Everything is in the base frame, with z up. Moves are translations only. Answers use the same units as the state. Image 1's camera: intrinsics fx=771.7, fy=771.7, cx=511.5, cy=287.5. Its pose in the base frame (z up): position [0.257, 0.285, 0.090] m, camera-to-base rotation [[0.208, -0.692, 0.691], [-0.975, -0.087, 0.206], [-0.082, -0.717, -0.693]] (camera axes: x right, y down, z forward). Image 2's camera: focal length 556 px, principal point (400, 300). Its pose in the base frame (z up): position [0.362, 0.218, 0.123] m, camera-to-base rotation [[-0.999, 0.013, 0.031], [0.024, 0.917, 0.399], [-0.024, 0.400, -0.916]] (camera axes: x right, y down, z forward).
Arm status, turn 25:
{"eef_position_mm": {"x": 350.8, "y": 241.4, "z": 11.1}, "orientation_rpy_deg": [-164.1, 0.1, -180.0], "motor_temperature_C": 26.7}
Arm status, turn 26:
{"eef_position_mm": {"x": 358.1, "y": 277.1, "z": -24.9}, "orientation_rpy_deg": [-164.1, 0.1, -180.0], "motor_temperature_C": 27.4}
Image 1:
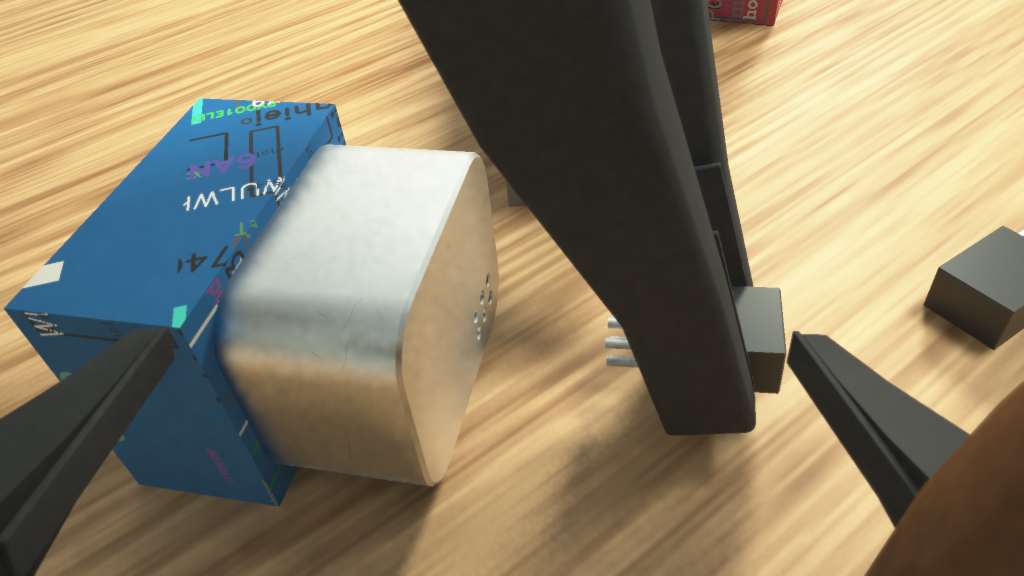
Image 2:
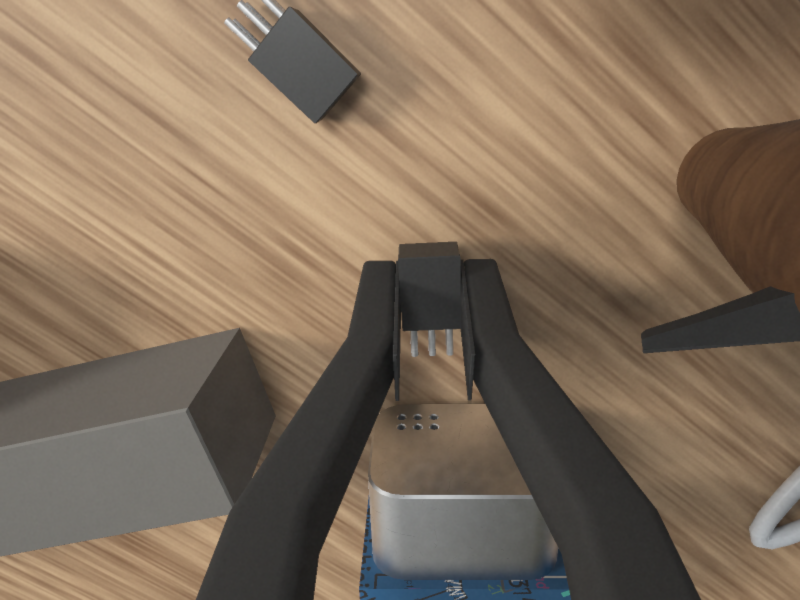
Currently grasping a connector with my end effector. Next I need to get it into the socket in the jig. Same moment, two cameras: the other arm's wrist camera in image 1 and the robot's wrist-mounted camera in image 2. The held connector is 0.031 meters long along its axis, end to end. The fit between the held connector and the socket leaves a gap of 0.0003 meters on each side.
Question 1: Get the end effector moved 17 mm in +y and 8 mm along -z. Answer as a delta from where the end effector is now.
{"x": 0.0, "y": 17.0, "z": -8.0}
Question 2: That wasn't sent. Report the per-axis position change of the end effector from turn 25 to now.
{"x": 7.3, "y": 35.7, "z": -36.0}
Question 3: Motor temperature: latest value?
27.4 C
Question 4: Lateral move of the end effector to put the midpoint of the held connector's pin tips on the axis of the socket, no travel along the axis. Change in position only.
{"x": 4.5, "y": 0.0, "z": -0.9}
